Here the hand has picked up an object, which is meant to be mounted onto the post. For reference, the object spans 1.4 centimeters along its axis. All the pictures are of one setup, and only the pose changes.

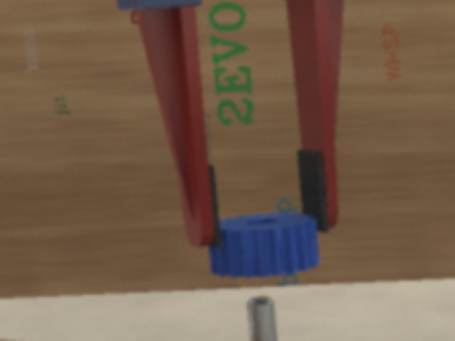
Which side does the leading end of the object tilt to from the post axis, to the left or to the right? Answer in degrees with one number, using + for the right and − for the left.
0
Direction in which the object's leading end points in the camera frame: [0.05, 0.98, 0.21]

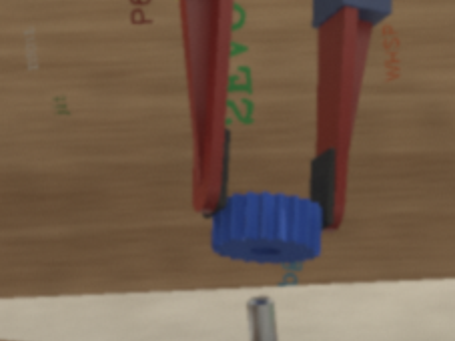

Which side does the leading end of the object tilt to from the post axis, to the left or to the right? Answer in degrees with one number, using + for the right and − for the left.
-7
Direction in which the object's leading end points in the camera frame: [-0.01, 0.98, -0.22]

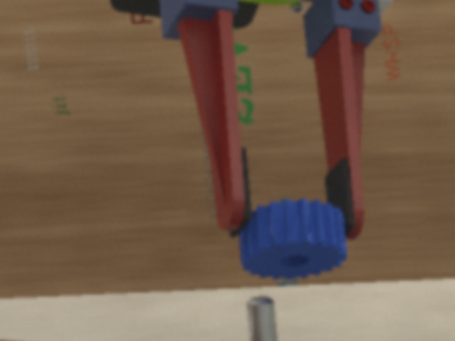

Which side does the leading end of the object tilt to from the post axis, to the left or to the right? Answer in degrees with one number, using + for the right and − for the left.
0
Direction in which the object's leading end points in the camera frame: [0.14, 0.93, -0.33]
